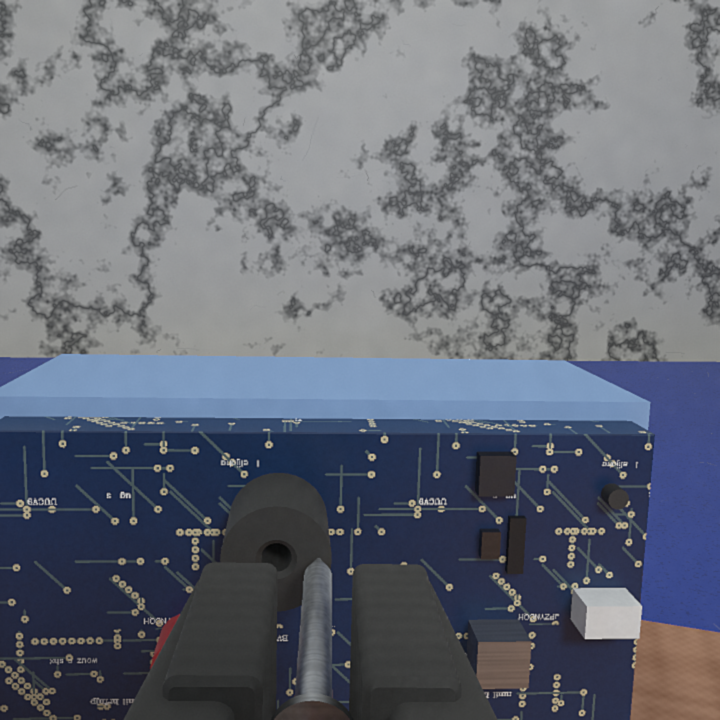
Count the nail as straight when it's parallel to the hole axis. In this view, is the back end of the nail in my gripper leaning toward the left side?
Yes

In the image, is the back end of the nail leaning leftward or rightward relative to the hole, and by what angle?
Leftward, 3°

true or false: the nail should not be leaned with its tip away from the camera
true

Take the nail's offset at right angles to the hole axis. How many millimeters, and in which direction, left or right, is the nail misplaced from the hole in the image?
5.3 mm, right

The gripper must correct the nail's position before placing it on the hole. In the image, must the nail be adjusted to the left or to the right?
To the left

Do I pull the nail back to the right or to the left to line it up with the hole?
left
